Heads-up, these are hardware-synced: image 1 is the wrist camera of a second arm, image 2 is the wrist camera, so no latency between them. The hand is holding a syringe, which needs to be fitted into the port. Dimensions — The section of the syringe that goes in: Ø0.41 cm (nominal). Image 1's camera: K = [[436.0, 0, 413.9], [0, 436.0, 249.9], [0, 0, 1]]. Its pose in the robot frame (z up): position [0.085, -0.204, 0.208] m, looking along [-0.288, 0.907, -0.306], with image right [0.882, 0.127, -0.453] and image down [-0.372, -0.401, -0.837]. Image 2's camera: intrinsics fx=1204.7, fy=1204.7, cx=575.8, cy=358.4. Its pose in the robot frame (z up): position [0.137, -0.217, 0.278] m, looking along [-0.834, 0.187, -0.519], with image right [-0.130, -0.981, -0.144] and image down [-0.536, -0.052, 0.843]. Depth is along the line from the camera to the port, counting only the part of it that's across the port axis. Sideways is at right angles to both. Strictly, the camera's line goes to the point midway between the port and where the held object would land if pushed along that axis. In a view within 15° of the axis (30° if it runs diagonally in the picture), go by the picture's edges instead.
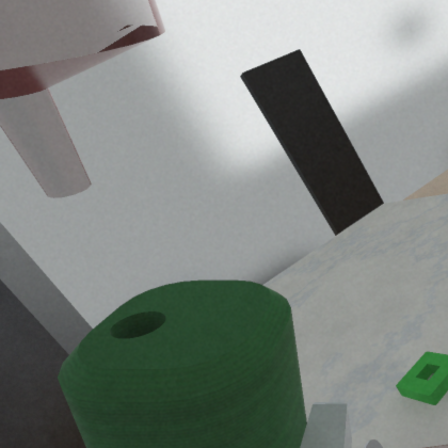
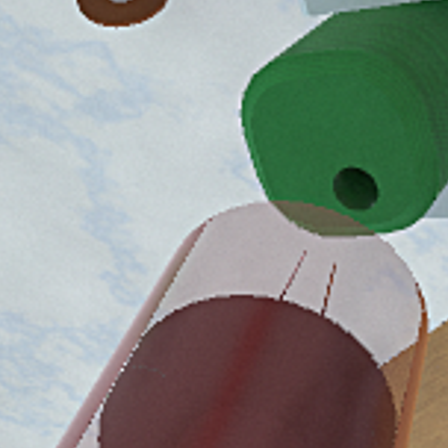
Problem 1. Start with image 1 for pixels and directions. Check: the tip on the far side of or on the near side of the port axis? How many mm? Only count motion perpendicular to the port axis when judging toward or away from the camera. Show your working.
Image 1: tip at (69, 189), port at (138, 324)
Image 2: tip at (318, 262), port at (355, 189)
Let g be the gap along the axis, d the offset away from image 1's camera, and s the offset to the right in image 1
s ≈ -1.9 mm
In image 1 it looks 12.9 mm out along the axis: 0.89 g + 0.46 d + 0.01 s = 12.9
In image 2 it looks 7.5 mm out along the axis: 0.52 g + 0.86 d = 7.5
Solving: g = 14.6 mm, d = -0.1 mm
So: 0.1 mm to the near side

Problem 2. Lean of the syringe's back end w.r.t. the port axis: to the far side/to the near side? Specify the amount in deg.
7 deg to the near side

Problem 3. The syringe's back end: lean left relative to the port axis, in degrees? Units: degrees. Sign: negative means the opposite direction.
9

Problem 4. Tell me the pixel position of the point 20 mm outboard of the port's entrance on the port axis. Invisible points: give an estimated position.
(76, 123)

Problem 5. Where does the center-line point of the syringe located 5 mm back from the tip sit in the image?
(38, 132)

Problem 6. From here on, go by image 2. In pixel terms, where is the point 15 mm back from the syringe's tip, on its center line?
(286, 345)

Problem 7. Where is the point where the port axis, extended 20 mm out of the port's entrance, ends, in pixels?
(280, 275)

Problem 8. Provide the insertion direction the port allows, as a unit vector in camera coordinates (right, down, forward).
[0.19, -0.51, 0.84]

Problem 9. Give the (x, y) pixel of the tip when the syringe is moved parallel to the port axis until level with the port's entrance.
(369, 201)

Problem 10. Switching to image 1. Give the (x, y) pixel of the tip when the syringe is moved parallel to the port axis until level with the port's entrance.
(117, 331)
